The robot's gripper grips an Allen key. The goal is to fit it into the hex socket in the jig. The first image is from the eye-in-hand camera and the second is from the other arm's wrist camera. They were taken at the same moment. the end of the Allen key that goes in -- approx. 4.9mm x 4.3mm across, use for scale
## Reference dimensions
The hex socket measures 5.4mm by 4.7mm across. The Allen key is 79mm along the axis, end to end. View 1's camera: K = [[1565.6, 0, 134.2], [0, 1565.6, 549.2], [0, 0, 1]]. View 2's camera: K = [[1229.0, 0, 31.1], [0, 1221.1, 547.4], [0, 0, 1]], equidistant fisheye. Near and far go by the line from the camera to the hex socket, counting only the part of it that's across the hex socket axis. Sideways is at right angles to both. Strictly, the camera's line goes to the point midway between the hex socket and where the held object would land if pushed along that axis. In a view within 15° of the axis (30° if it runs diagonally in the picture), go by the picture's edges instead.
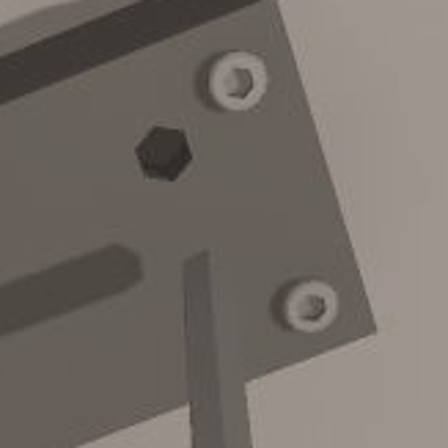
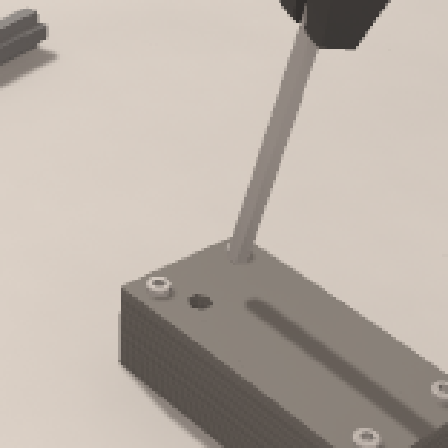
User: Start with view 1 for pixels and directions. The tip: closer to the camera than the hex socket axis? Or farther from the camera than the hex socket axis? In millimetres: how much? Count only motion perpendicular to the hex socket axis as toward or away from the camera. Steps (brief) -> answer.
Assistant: View 1: tip at (206, 272), hex socket at (163, 154)
View 2: tip at (236, 257), hex socket at (199, 301)
Let g be the gap along the axis, d the offset away from view 1's camera, and s the offset to the right in view 1
s ≈ -1.1 mm
In view 1 it looks 10.9 mm out along the axis: 0.27 g + 0.96 d + 0.01 s = 10.9
In view 2 it looks 9.6 mm out along the axis: 0.8 g + 0.46 d + 0.38 s = 9.6
Solving: g = 7.1 mm, d = 9.4 mm
Final answer: 9.4 mm farther

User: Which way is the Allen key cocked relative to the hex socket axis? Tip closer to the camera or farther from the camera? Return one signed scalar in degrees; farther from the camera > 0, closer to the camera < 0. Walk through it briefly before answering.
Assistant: Tip at (206, 272)
20 mm back along its center line: (216, 386)
If it were straight, that would be at (245, 353)
The difference has a component of 19.2 px farther from the camera
At about 11.7 px/mm, that's 19.2 / 11.7 = 1.6 mm
Its back end leans asin(1.6 / 20) = 5° that way, so its tip points closer to the camera
Final answer: -5

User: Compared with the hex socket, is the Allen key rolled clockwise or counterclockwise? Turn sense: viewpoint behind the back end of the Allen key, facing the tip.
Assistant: Clockwise

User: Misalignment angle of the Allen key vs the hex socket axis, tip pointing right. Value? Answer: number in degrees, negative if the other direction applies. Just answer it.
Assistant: +9
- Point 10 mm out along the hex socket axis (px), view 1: (178, 183)
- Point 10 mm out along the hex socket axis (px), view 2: (203, 261)
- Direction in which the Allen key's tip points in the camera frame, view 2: [-0.14, 0.61, 0.78]
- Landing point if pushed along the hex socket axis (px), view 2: (233, 286)
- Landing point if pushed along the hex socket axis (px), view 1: (195, 247)

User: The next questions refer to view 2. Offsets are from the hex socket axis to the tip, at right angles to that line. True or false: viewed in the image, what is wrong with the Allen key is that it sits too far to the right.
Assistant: True
